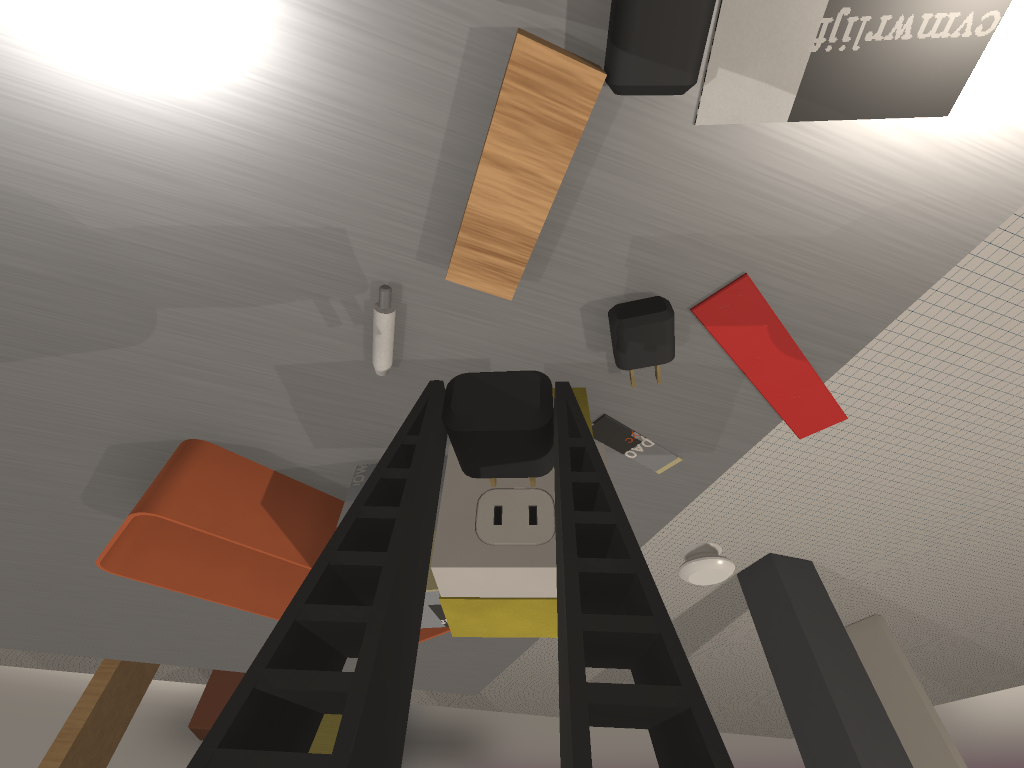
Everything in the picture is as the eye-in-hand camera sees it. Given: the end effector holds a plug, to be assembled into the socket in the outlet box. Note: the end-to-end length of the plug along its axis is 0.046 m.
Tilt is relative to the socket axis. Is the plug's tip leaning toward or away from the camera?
It's leaning away from the camera.
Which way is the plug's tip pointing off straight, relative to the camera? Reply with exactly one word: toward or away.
away
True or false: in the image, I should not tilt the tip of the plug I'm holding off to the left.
False
